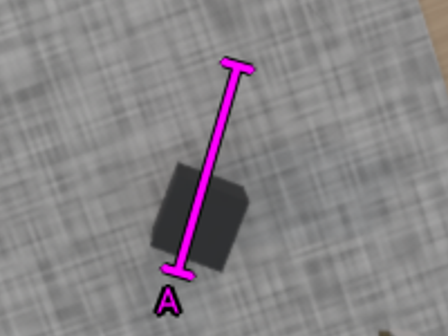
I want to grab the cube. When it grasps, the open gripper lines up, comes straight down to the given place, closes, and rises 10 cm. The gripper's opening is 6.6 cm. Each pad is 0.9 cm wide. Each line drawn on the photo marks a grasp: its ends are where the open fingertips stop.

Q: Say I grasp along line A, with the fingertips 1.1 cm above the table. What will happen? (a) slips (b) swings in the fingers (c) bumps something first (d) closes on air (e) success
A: e
